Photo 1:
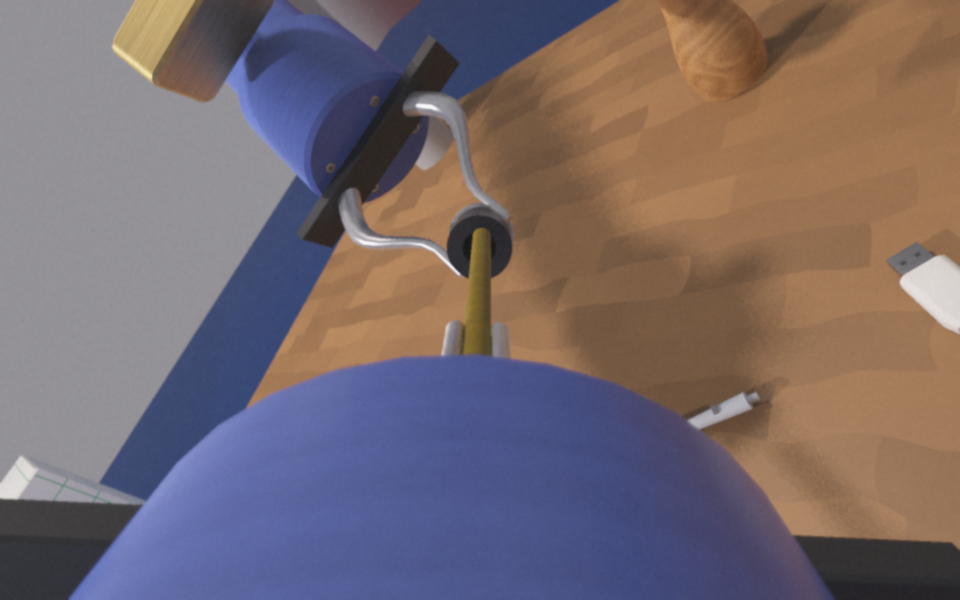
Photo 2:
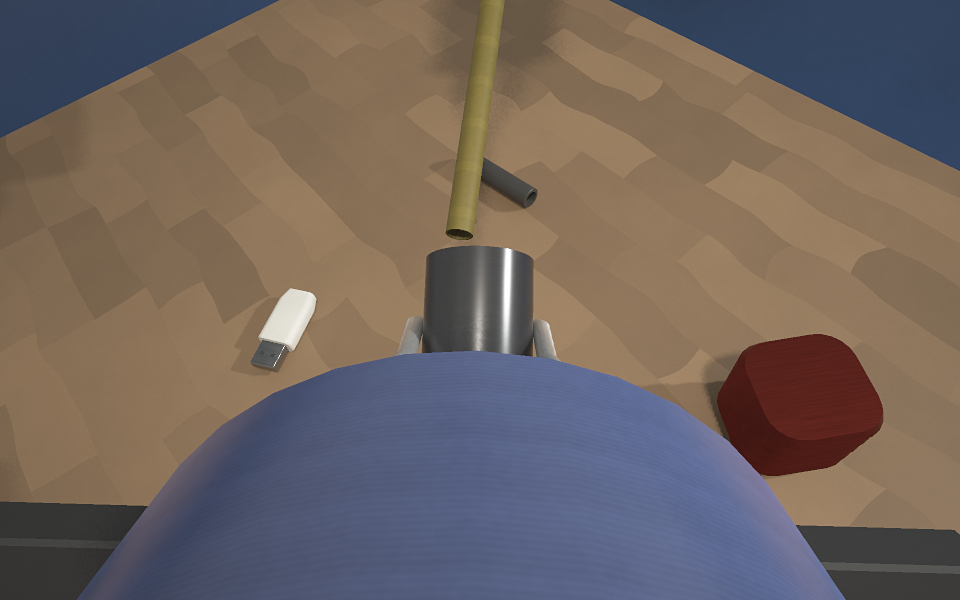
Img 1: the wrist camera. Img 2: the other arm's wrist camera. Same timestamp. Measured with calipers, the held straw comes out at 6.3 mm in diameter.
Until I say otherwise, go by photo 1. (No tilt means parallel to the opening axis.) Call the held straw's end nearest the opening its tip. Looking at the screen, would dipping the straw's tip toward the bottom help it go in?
Yes

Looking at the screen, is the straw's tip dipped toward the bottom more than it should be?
No

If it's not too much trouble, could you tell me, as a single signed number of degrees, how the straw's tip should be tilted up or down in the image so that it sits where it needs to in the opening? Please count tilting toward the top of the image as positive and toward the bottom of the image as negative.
-7.0°

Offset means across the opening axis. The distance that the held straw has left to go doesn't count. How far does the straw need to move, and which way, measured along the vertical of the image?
5.3 mm toward the bottom

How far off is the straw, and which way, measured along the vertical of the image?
5.3 mm toward the top

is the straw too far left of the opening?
no

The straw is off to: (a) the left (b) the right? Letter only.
b

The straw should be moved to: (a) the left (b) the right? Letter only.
a
